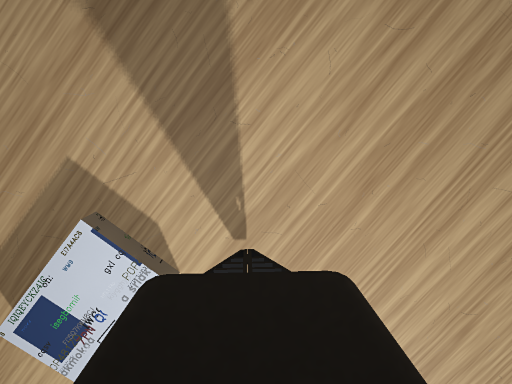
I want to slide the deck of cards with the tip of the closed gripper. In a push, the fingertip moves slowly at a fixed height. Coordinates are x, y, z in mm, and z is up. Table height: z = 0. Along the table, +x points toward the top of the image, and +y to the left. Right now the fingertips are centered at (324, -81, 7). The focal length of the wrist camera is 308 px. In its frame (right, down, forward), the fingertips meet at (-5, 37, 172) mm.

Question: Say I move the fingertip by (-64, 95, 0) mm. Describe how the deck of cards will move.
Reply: It slides, and turns clockwise by about 10° (seen from above).

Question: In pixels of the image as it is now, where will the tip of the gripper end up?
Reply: (87, 362)

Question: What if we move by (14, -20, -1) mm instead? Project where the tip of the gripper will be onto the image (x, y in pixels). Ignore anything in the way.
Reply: (283, 233)

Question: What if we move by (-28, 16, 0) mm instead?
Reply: (220, 304)

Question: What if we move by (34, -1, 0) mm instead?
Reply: (248, 198)
